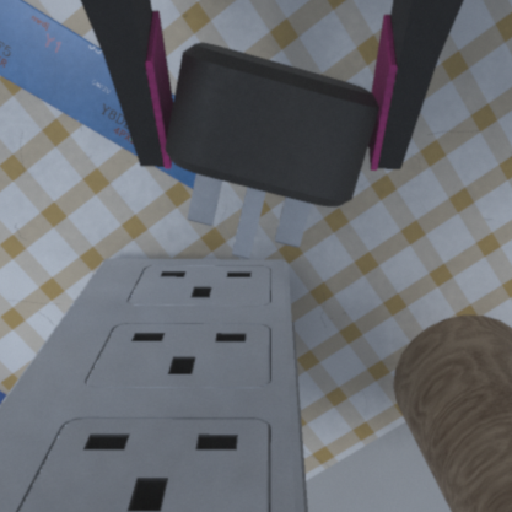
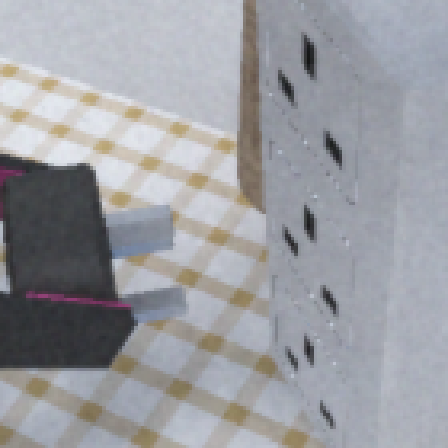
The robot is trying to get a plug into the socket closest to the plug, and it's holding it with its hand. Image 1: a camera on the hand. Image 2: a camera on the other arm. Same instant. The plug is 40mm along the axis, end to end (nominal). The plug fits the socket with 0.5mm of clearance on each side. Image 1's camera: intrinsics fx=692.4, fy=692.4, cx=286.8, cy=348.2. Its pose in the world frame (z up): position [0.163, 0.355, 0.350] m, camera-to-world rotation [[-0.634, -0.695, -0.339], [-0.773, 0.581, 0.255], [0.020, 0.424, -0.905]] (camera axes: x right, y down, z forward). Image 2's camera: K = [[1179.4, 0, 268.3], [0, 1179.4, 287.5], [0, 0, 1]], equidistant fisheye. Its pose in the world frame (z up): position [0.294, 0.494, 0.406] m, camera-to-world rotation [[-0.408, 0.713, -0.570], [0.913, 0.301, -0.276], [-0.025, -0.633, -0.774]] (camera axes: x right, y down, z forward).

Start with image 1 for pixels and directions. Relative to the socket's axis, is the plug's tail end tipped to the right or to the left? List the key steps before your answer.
Leading end at [242, 243]
30 mm back along its center line: [273, 114]
If it were straight, that would be at [240, 109]
The difference has a component of 33.0 px to the right
At about 4.58 px/mm, that's 33.0 / 4.58 = 7.2 mm
Its tail end leans asin(7.2 / 30) = 14° that way, so its leading end points to the left
Final answer: right
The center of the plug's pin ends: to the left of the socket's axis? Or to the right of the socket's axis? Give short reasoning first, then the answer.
Leading end at [242, 243], socket at [185, 352]
Gap along the axis ≈ 29.2 mm
Pushed straight in, it lands at [243, 355]
Its miss has a component of 58.0 px to the right
Scale that way ≈ 3.95 px/mm
Offset = 58.0 / 3.95 = 14.7 mm
Final answer: right
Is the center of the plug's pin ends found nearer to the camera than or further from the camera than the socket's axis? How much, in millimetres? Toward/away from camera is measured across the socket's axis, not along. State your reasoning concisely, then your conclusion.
Image 1: leading end at [242, 243], socket at [185, 352]
Image 2: leading end at [175, 241], socket at [309, 244]
Let g be the gap along the axis, d the offset away from image 1's camera, and s the offset to the right in image 1
s ≈ 14.7 mm
In image 1 it looks 25.0 mm out along the axis: 0.9 g + 0.43 d - 0.02 s = 25.0
In image 2 it looks -12.5 mm across the axis (down is positive): 0.68 d - 0.73 s = -12.5
Solving: g = 29.3 mm, d = -2.6 mm
Final answer: 2.6 mm nearer
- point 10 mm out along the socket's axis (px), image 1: [183, 316]
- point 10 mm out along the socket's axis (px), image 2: [272, 258]
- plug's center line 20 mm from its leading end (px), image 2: [94, 255]
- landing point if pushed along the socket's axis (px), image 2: [282, 201]
